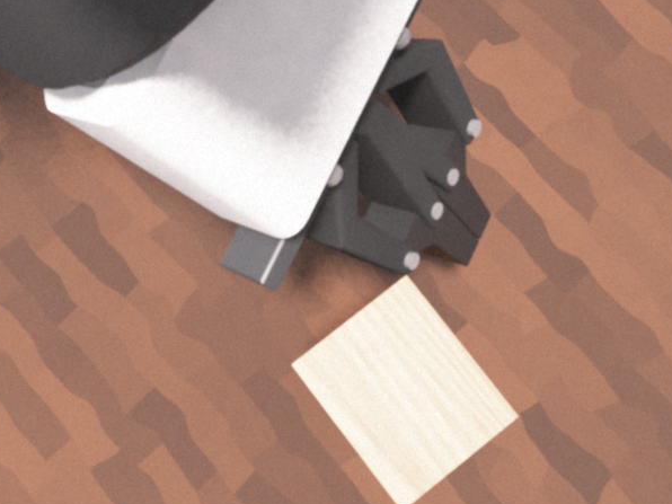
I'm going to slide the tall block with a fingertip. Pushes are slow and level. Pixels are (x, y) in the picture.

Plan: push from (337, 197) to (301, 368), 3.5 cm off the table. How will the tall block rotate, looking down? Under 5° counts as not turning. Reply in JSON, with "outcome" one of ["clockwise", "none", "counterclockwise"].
{"outcome": "counterclockwise"}
